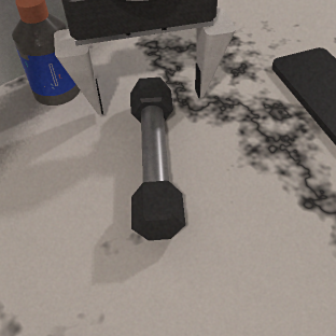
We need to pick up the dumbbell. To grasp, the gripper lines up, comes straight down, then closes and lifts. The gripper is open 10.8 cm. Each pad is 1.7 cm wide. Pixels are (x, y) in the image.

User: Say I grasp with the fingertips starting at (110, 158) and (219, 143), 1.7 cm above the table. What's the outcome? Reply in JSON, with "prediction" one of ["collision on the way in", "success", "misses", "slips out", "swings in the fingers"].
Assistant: {"prediction": "success"}
